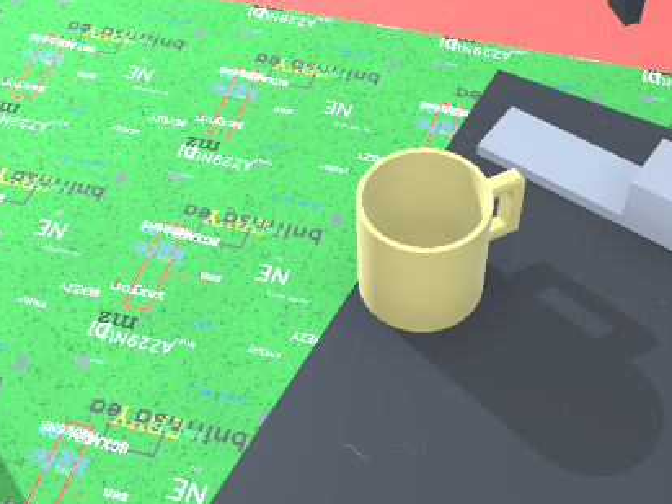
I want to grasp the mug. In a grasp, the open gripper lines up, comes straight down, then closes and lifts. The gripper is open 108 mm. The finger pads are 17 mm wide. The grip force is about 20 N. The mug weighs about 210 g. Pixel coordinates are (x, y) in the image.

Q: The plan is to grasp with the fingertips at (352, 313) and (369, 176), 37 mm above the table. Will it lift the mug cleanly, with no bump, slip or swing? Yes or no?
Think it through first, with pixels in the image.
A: Way in: clear.
The fingers overlap it by 44 mm from their tips.
They meet a corner or a slope.
That's too steep for friction to hold.
Answer: No
